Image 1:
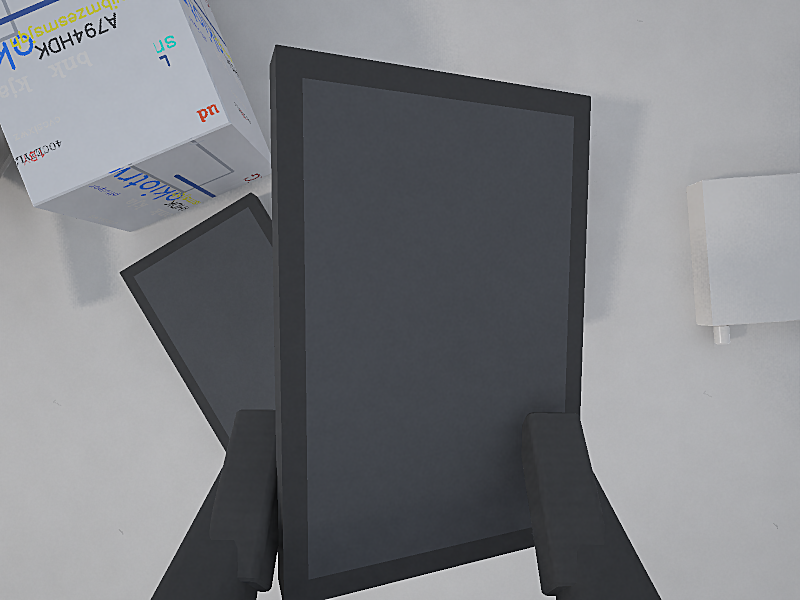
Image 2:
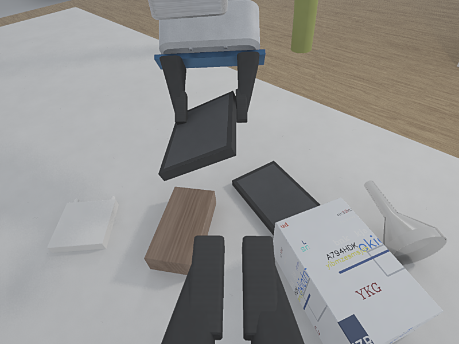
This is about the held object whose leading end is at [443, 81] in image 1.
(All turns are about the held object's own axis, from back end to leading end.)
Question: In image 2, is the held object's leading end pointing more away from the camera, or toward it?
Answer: Toward
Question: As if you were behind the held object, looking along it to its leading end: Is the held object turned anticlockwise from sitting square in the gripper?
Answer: No
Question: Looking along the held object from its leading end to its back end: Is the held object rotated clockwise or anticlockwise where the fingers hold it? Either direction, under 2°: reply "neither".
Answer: Anticlockwise
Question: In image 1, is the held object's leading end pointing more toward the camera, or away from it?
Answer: Away
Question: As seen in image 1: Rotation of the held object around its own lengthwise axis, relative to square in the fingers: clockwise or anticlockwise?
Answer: Clockwise
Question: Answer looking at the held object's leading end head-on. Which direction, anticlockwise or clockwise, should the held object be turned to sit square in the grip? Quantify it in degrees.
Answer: Clockwise, 22°
